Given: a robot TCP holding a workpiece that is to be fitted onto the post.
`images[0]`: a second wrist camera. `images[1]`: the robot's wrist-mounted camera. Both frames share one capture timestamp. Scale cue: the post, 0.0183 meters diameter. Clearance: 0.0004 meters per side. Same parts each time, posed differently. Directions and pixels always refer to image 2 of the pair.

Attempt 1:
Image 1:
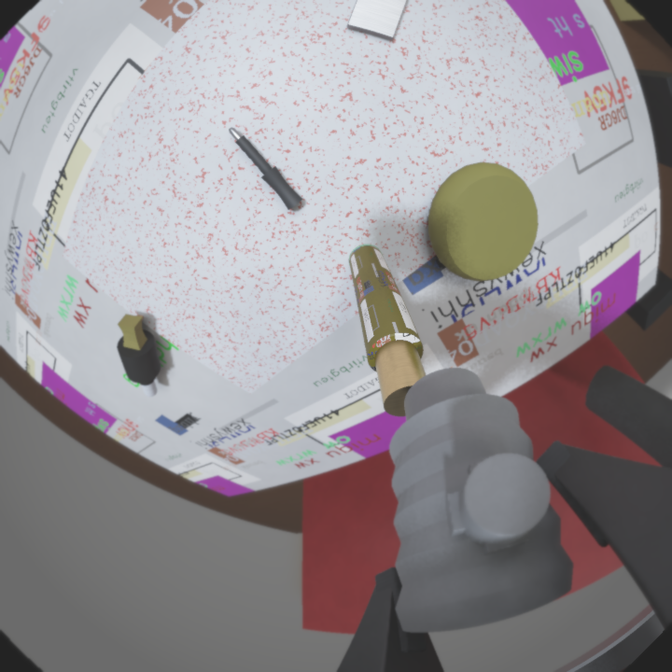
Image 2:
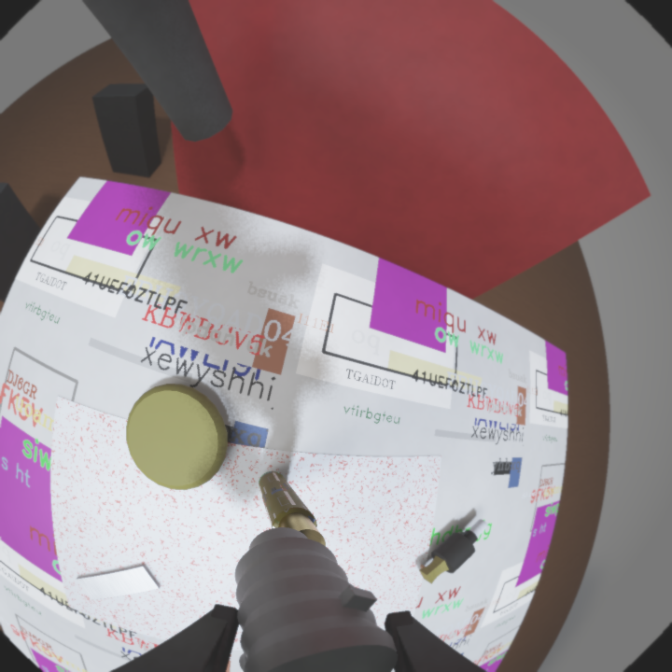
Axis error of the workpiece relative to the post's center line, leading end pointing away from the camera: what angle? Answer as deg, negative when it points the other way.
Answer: -7.3
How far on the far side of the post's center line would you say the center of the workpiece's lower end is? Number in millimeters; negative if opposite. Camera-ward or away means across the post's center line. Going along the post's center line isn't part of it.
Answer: -5

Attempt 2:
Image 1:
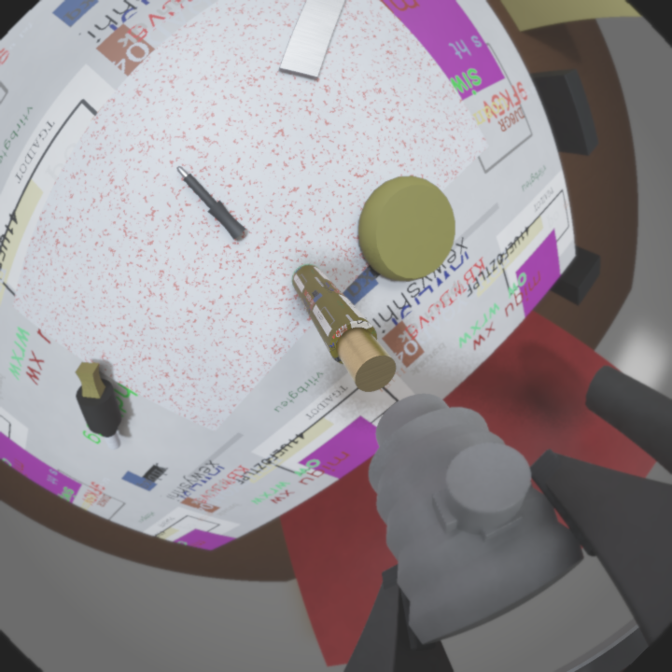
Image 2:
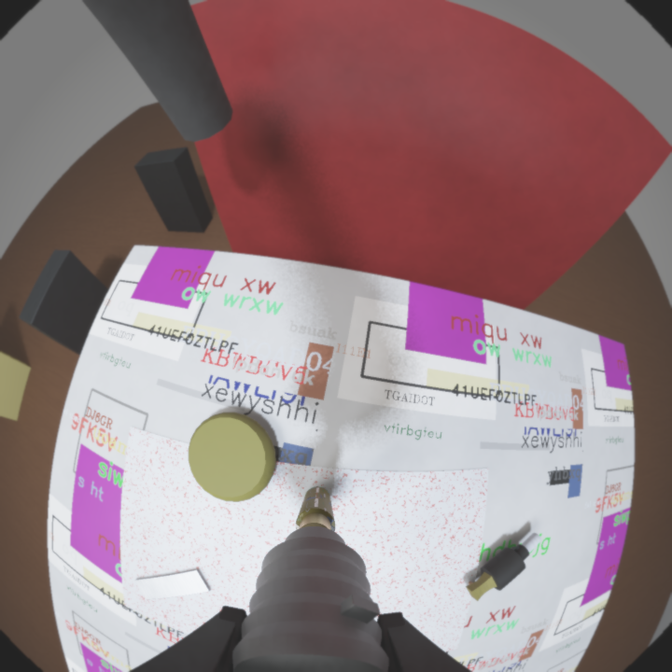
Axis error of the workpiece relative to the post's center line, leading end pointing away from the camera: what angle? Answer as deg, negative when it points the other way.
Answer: -15.7
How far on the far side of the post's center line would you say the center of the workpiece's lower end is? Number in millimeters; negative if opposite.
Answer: -3

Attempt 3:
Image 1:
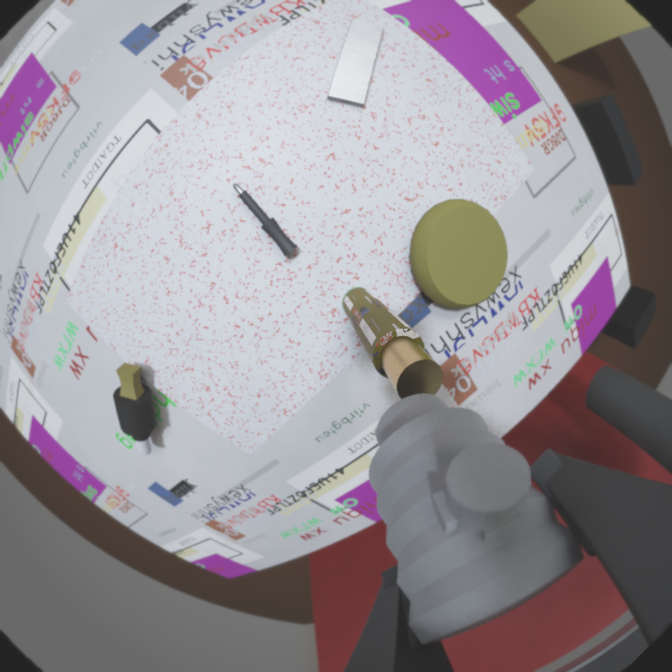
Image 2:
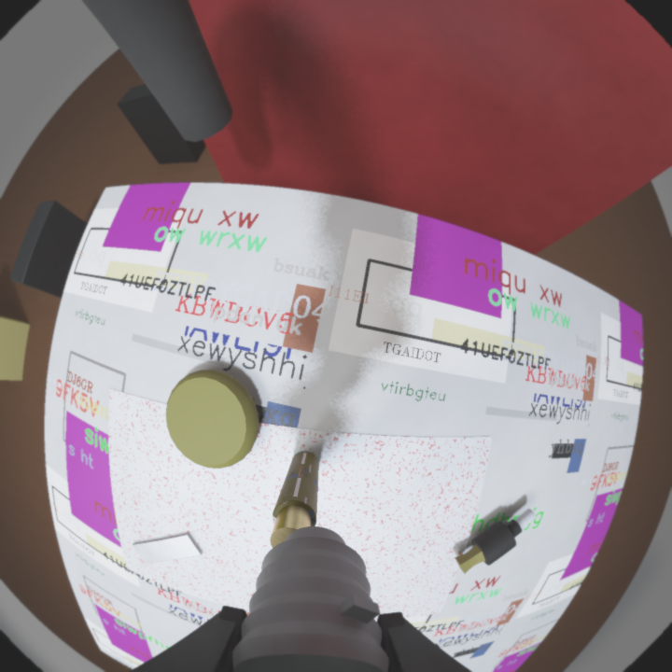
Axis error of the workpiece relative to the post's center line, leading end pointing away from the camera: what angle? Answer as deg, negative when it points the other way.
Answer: 0.0
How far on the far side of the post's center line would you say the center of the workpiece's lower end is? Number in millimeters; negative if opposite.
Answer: -5

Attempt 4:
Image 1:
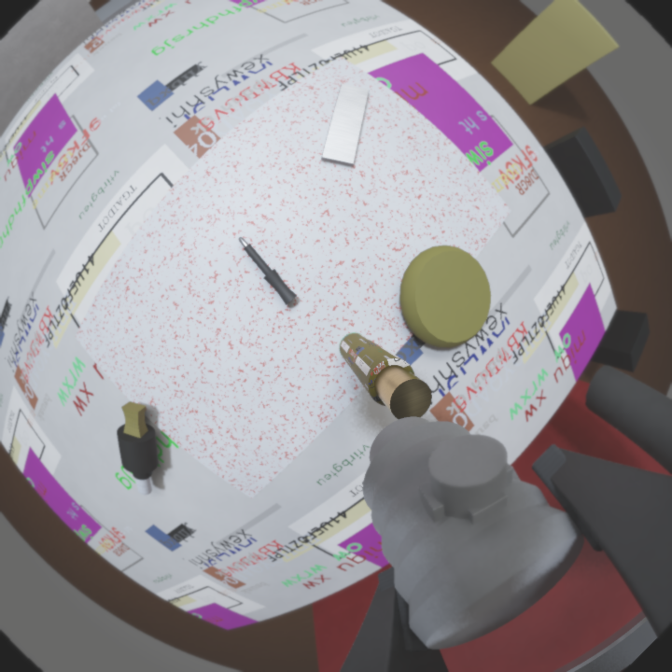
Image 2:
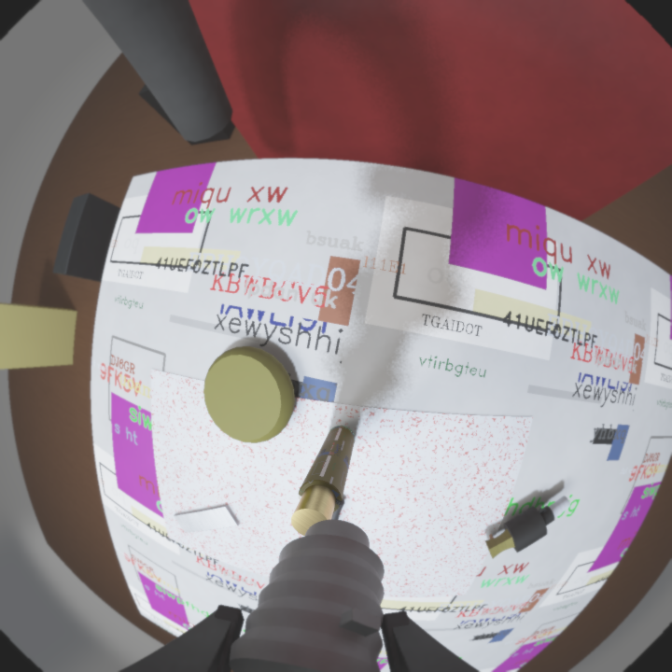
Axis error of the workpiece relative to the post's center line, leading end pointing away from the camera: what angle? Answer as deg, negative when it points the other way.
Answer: 0.0
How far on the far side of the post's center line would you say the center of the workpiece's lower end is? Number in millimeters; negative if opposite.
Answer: -6
